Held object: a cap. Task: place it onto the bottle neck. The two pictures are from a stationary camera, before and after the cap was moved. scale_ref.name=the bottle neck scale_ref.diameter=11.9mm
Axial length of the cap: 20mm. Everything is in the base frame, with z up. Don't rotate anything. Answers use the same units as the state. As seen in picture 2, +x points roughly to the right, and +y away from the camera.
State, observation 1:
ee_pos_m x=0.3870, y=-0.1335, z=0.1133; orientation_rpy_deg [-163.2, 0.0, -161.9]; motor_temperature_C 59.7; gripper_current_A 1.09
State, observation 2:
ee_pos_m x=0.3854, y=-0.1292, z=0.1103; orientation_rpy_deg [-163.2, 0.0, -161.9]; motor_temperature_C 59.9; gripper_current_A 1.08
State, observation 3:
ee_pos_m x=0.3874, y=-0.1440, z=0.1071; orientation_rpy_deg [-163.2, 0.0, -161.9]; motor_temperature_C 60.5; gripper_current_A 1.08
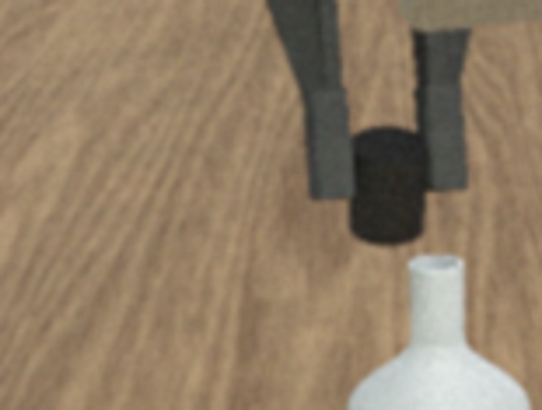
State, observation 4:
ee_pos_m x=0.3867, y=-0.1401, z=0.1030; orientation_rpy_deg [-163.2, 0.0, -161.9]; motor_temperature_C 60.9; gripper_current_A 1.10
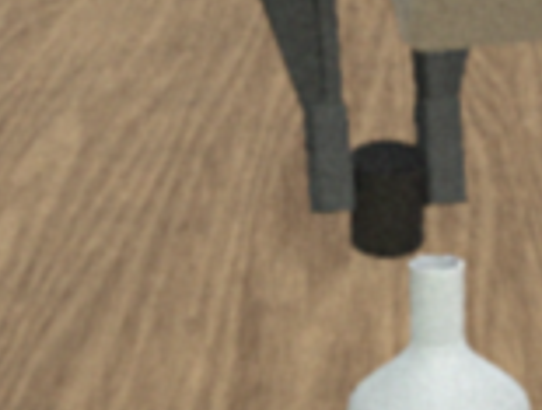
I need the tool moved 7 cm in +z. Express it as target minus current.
x=0.0000, y=0.0000, z=0.0700

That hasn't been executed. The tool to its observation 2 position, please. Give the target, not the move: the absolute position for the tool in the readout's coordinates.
x=0.3854, y=-0.1292, z=0.1103
